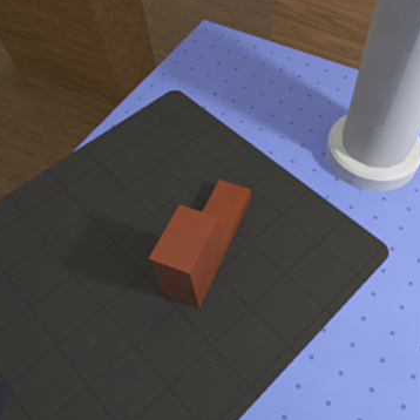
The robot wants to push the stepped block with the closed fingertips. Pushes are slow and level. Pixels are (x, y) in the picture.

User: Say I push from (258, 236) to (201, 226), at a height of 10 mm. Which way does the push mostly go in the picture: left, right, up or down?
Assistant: left

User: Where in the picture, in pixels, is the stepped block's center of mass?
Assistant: (197, 247)

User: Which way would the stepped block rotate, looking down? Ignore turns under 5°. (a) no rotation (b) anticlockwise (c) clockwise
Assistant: b
